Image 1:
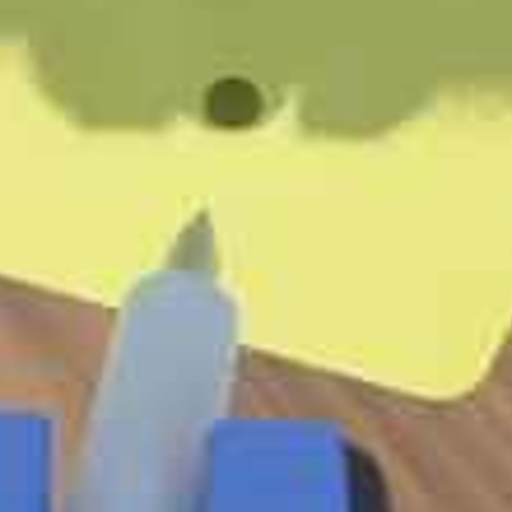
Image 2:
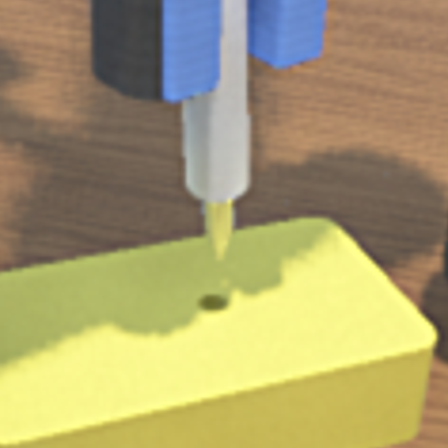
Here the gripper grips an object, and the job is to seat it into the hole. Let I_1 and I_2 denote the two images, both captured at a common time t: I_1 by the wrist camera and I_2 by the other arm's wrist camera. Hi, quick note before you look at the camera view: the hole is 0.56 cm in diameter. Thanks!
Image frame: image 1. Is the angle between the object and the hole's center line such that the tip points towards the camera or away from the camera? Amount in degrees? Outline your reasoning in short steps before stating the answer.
If it were straight, the object would be seen about 32° from end-on
It's seen about 36° from end-on
Its tail end leans 36 - 32 = 4° away from the camera, so its tip points towards the camera
Final answer: 4 degrees towards

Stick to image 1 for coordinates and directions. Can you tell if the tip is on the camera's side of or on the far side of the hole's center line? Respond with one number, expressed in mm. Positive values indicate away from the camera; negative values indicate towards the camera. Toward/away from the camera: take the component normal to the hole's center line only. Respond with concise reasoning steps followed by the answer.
Image 1: tip at (204, 209), hole at (232, 104)
Image 2: tip at (219, 259), hole at (213, 303)
Let g be the gap along the axis, d the offset away from image 1's camera, and s the offset to the right in image 1
s ≈ -2.7 mm
In image 1 it looks 9.2 mm out along the axis: 0.48 g + 0.88 d + 0.01 s = 9.2
In image 2 it looks 7.3 mm out along the axis: 0.83 g - 0.4 d + 0.38 s = 7.3
Solving: g = 11.9 mm, d = 4.0 mm
Final answer: 4.0

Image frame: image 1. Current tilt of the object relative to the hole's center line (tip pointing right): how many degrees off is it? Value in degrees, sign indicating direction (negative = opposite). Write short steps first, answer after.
Tip at (204, 209)
30 mm back along its center line: (153, 439)
If it were straight, that would be at (204, 424)
The difference has a component of 51.5 px left
At about 13.42 px/mm, that's 51.5 / 13.42 = 3.8 mm
Its tail end leans asin(3.8 / 30) = 7° that way, so its tip points right
Final answer: 7
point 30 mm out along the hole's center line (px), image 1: (237, 288)
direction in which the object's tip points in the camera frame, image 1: [0.15, -0.51, 0.85]
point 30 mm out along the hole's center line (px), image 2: (218, 148)
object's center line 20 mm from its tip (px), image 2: (216, 159)
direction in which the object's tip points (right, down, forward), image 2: [-0.01, 0.66, 0.75]
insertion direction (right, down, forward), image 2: [-0.06, 0.75, 0.66]
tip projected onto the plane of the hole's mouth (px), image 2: (217, 318)
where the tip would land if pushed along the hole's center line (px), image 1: (204, 142)
